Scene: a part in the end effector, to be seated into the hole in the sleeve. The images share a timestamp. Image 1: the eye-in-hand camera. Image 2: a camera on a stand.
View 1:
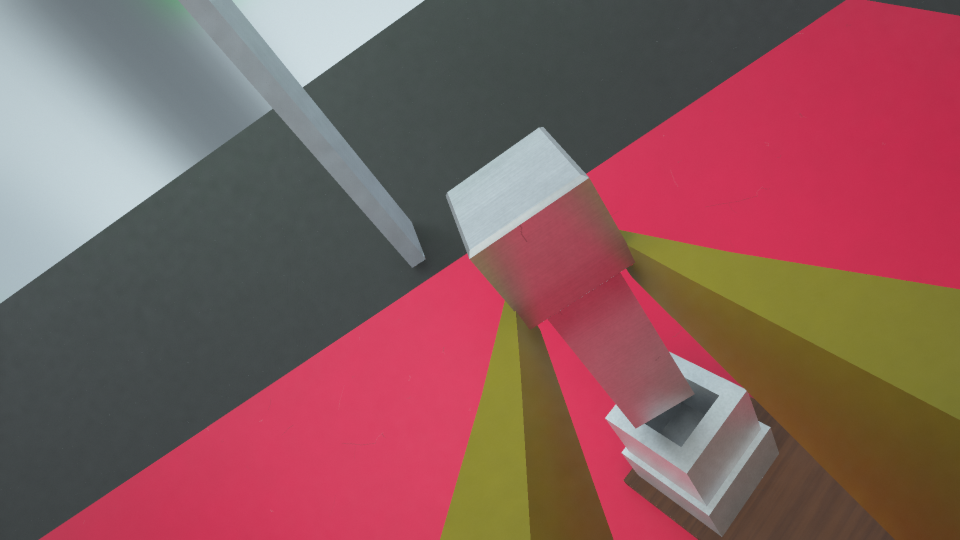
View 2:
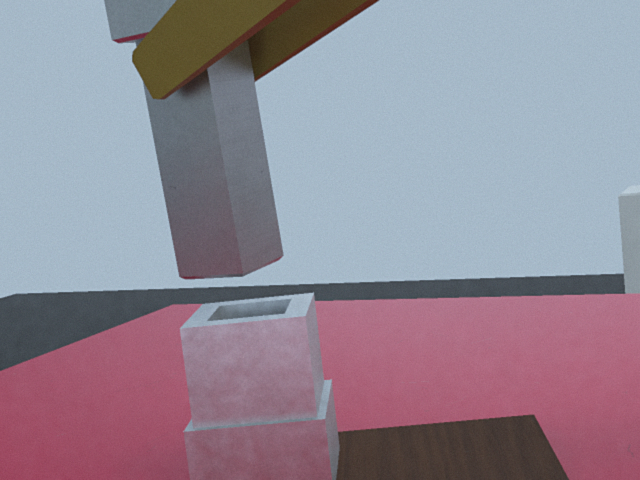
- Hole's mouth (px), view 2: (250, 309)
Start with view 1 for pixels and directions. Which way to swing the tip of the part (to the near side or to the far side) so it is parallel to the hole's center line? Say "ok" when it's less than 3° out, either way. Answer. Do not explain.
ok
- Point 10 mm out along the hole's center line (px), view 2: (245, 271)
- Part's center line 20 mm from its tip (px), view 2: (219, 193)
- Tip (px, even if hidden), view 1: (650, 388)
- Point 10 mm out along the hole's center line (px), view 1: (663, 388)
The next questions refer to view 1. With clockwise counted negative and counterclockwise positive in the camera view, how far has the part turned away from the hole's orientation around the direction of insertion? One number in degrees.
-25°
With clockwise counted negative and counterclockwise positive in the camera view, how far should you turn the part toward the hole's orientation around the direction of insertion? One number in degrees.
+25°
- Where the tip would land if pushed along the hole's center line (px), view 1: (660, 406)
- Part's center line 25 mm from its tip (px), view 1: (618, 343)
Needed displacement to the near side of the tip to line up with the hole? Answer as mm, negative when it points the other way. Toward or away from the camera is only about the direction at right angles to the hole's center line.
1
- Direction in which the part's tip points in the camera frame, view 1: [0.52, 0.62, 0.58]
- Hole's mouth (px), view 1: (672, 404)
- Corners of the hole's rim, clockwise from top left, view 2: (219, 305), (291, 298), (284, 313), (206, 321)
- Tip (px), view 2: (232, 269)
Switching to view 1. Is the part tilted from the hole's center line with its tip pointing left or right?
Right
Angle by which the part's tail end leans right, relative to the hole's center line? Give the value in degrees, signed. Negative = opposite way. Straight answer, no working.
-3
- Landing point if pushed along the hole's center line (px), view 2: (238, 312)
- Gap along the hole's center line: 11 mm
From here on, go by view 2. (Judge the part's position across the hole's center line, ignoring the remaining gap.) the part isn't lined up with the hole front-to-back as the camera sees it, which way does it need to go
back, away from the camera
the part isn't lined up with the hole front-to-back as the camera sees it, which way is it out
forward, toward the camera
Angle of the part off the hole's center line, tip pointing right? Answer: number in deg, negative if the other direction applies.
3
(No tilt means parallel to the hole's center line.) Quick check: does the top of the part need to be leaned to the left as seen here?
No.
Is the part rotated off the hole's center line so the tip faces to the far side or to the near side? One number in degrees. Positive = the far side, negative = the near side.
2
